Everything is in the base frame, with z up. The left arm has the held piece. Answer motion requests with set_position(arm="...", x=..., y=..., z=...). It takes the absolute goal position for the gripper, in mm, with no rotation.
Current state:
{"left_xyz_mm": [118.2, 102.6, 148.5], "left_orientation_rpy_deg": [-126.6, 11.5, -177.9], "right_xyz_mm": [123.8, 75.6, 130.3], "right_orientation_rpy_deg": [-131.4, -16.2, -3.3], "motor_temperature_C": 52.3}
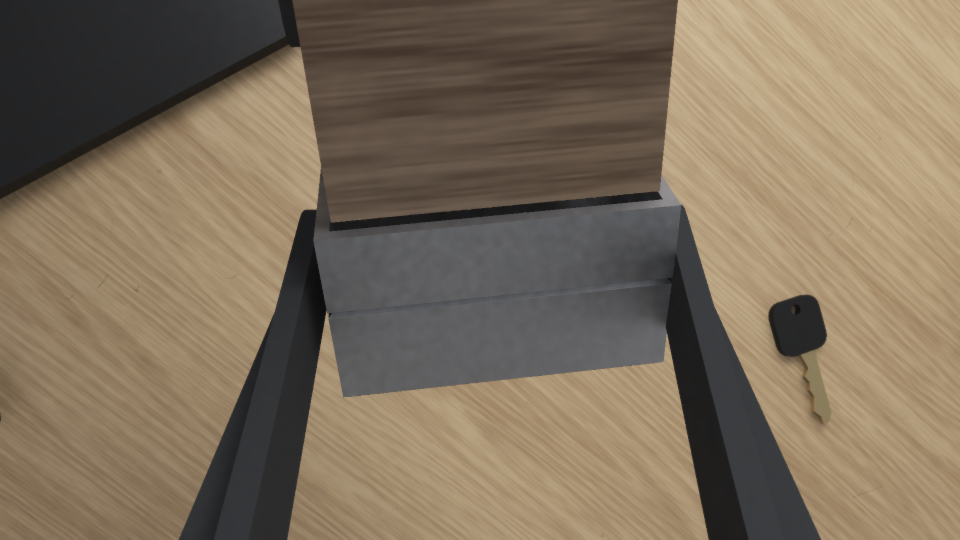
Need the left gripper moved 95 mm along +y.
set_position(arm="left", x=118.2, y=197.6, z=148.5)
